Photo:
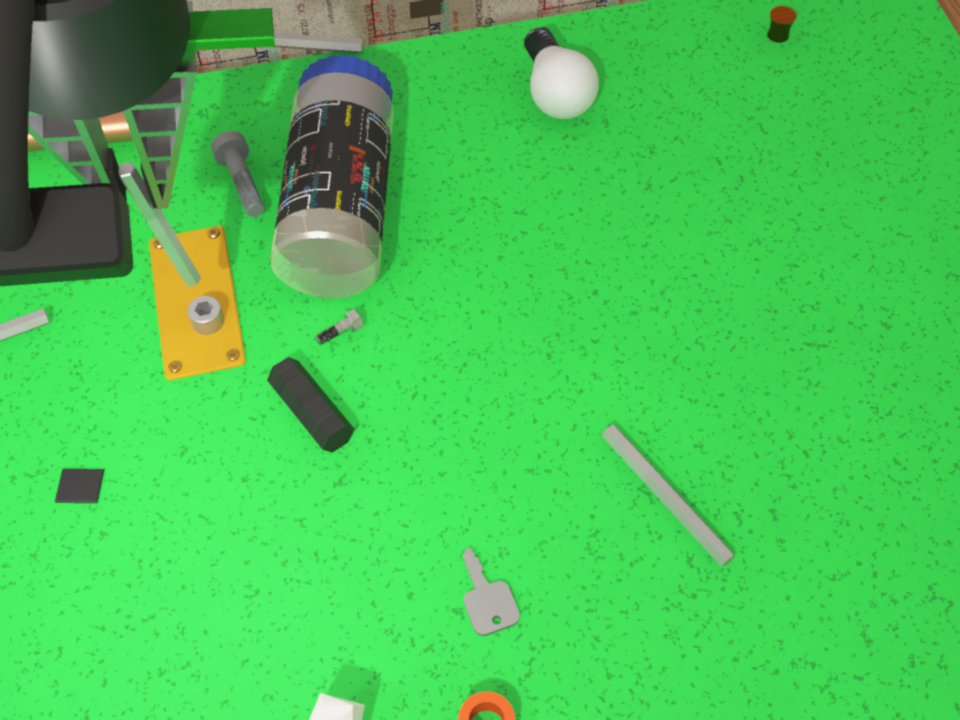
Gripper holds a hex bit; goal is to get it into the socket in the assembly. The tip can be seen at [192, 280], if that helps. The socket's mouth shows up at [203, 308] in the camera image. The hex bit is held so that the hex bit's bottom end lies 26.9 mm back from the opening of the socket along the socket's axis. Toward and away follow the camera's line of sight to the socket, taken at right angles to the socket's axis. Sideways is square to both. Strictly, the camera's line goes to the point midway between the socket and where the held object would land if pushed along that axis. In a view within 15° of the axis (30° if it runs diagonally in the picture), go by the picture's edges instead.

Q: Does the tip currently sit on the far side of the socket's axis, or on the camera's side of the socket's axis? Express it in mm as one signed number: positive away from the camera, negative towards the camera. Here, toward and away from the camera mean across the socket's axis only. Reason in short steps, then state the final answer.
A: Tip at [192, 280], socket at [203, 308]
Gap along the axis ≈ 26.9 mm
Pushed straight in, it lands at [204, 313]
Its miss has a component of 4.8 px towards the camera
Scale that way ≈ 1.66 px/mm
Offset = 4.8 / 1.66 = 2.9 mm
Answer: -2.9
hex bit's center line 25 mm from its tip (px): [173, 248]
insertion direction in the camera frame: [0.01, 0.55, 0.84]
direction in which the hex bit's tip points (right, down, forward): [0.15, 0.51, 0.85]
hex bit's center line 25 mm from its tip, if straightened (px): [181, 246]
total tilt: 8 deg
